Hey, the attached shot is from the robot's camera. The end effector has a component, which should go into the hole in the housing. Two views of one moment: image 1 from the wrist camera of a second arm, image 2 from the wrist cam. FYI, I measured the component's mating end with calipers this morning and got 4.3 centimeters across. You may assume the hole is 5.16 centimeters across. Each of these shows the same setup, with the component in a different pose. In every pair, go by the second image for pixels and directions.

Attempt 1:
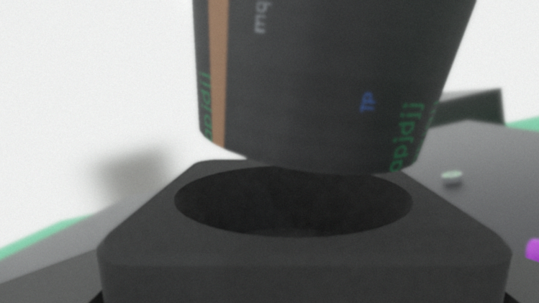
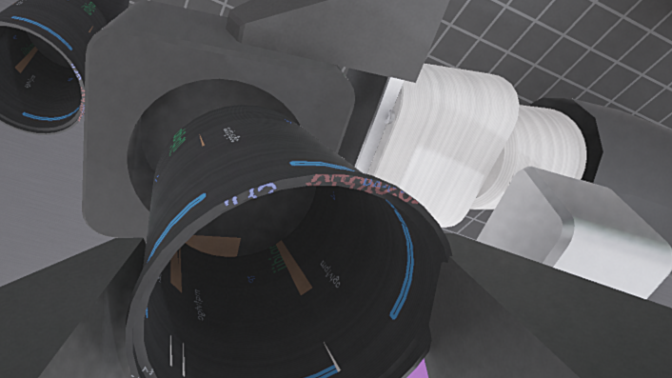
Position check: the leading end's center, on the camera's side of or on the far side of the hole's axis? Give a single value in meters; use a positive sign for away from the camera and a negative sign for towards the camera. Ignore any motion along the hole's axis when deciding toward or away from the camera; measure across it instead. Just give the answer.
-0.002
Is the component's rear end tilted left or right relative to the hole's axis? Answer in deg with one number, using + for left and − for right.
-10
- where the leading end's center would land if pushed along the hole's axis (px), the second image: [238, 162]
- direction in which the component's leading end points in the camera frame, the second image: [-0.21, -0.43, 0.88]

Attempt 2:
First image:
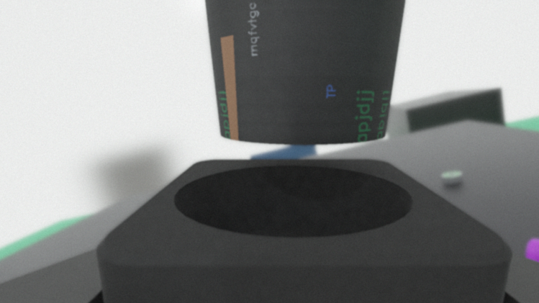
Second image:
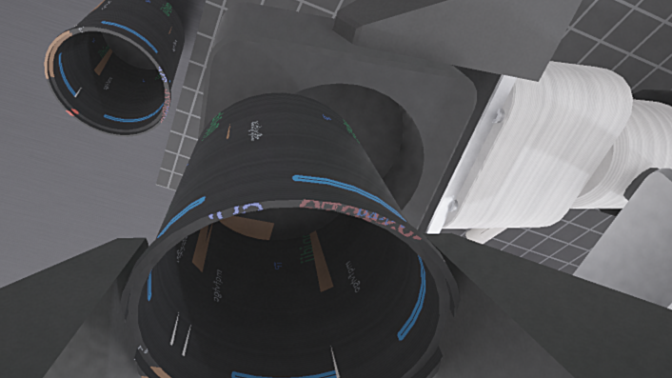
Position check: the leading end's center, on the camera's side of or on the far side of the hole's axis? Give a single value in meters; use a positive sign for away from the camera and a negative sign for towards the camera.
-0.009
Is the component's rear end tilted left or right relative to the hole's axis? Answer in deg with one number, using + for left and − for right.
0
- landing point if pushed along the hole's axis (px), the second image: [274, 154]
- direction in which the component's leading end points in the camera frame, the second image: [0.01, -0.53, 0.85]

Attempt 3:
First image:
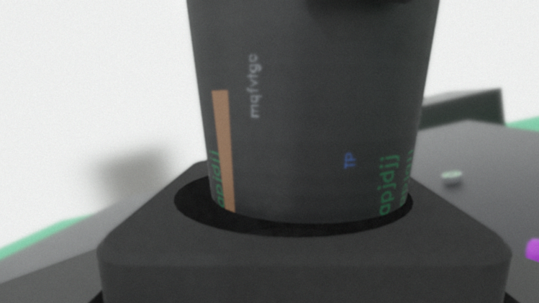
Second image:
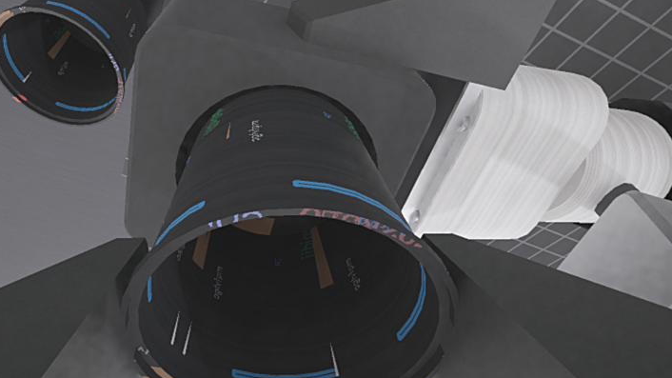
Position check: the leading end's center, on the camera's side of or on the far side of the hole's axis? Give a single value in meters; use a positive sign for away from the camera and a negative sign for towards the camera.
-0.003
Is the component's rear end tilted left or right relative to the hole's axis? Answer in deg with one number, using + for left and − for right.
0
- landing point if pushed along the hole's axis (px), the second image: [276, 169]
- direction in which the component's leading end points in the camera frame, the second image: [0.01, -0.56, 0.83]

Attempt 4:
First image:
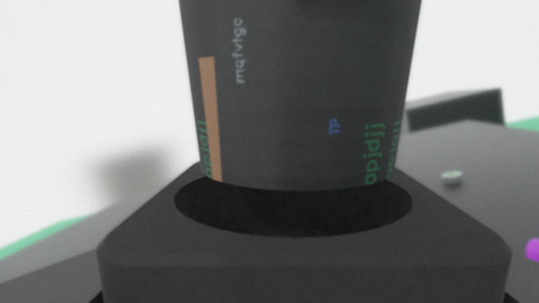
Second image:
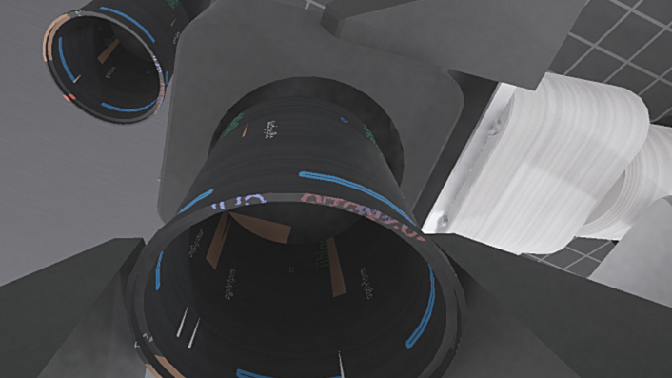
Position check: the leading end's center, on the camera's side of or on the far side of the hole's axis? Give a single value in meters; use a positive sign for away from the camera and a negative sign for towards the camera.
-0.002
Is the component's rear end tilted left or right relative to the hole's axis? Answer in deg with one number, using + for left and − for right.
0
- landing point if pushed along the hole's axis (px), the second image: [295, 167]
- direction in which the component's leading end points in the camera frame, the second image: [0.10, -0.51, 0.86]

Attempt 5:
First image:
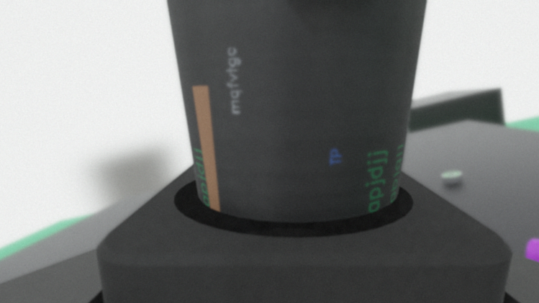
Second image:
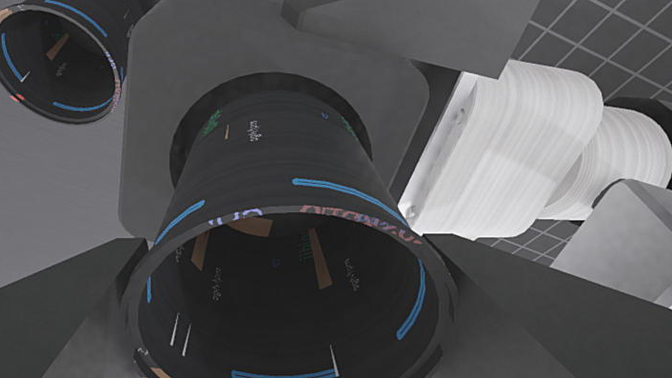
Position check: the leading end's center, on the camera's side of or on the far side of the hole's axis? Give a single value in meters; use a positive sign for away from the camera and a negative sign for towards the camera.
-0.001
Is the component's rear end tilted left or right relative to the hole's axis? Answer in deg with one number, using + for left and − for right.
0
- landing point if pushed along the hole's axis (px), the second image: [274, 168]
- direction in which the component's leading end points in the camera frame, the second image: [0.00, -0.55, 0.83]

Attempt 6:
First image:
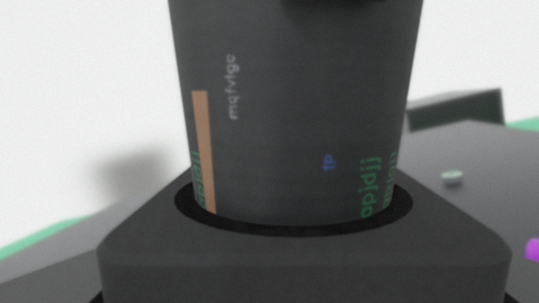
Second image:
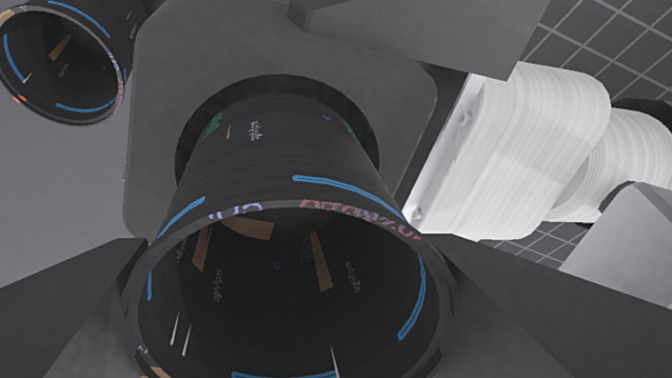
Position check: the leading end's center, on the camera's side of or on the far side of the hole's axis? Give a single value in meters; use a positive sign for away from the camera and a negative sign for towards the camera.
0.000
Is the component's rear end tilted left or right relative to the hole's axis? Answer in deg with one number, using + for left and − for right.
0
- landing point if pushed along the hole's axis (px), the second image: [276, 173]
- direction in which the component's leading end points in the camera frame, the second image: [0.01, -0.53, 0.85]
